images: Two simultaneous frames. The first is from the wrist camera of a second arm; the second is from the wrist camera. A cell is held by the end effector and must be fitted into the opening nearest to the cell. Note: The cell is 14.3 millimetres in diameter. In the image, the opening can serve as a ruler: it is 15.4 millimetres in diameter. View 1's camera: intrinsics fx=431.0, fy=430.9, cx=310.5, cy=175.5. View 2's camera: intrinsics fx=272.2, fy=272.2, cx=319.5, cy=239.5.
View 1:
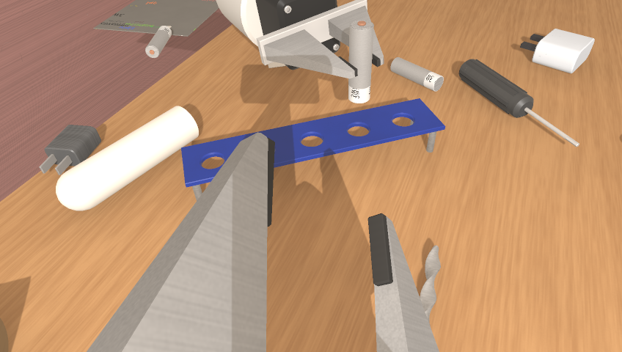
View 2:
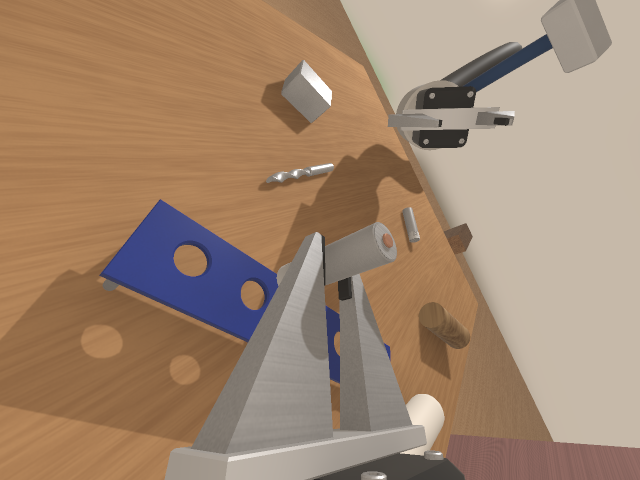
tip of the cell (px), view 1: [359, 98]
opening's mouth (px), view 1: [358, 129]
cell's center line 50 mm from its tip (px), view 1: [361, 24]
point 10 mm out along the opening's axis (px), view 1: [358, 117]
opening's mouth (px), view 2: [255, 294]
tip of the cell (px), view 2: [289, 280]
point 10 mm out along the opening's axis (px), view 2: [267, 289]
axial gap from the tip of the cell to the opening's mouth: 25.4 mm
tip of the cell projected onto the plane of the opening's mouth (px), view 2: [256, 294]
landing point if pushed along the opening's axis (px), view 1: [357, 129]
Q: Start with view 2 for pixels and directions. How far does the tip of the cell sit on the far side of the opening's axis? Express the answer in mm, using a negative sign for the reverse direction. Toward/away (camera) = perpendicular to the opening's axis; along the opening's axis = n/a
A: 0.3
